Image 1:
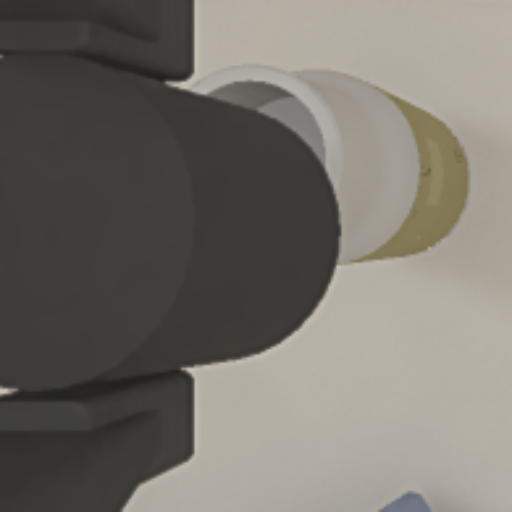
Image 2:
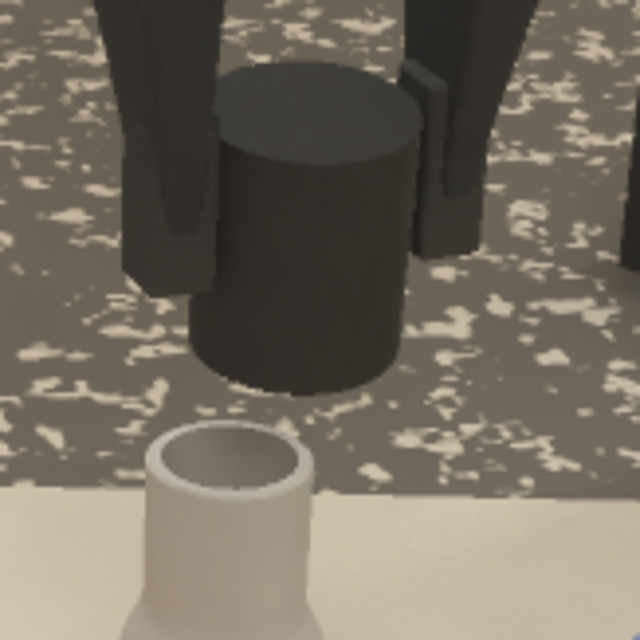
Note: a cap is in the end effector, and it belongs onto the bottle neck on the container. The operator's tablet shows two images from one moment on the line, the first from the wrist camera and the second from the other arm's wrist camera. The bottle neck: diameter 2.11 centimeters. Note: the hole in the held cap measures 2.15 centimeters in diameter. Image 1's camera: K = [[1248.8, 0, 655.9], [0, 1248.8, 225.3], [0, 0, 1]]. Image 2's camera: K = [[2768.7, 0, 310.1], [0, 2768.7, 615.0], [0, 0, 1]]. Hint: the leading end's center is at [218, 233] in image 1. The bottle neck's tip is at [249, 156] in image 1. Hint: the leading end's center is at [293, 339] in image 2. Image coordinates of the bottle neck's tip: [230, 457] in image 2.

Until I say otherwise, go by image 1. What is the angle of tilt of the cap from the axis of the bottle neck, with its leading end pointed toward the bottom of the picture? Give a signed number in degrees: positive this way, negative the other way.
2
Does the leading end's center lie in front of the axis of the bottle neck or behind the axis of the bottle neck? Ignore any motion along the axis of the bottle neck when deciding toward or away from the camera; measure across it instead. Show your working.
Image 1: leading end at [218, 233], bottle neck at [249, 156]
Image 2: leading end at [293, 339], bottle neck at [230, 457]
Let g be the gap along the axis, d the offset away from image 1's camera, and s the offset downward in image 1
s ≈ 8.5 mm
In image 1 it looks 1.8 mm out along the axis: 0.31 g + 0.95 d - 0.09 s = 1.8
In image 2 it looks 14.9 mm out along the axis: 0.89 g - 0.43 d + 0.16 s = 14.9
Solving: g = 14.3 mm, d = -2.0 mm
So: in front
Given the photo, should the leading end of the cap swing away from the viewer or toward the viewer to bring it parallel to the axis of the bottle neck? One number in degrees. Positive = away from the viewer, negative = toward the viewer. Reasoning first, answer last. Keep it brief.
Leading end at [218, 233]
30 mm back along its center line: [43, 221]
If it were straight, that would be at [84, 235]
The difference has a component of 43.0 px away from the viewer
At about 12.72 px/mm, that's 43.0 / 12.72 = 3.4 mm
Its rear end leans asin(3.4 / 30) = 7° that way, so its leading end points toward the viewer
So: 7
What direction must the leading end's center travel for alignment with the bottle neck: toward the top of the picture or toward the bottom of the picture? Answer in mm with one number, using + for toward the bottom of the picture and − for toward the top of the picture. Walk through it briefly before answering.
Leading end at [218, 233], bottle neck at [249, 156]
Gap along the axis ≈ 14.2 mm
Pushed straight on, it lands at [261, 232]
Its miss has a component of 74.8 px toward the bottom of the picture
Scale that way ≈ 8.77 px/mm
Offset = 74.8 / 8.77 = 8.5 mm
So: -8.5
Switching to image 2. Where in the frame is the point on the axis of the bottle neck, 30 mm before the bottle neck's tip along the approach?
[238, 234]
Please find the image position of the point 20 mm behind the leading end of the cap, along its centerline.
[303, 196]
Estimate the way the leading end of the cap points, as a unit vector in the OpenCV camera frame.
[-0.06, 0.79, 0.60]
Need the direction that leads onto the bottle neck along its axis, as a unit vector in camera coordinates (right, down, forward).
[-0.05, 0.86, 0.51]
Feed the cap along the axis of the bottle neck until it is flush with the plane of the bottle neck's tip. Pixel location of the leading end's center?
[288, 441]
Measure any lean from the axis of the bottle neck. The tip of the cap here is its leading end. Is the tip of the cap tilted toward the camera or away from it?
away
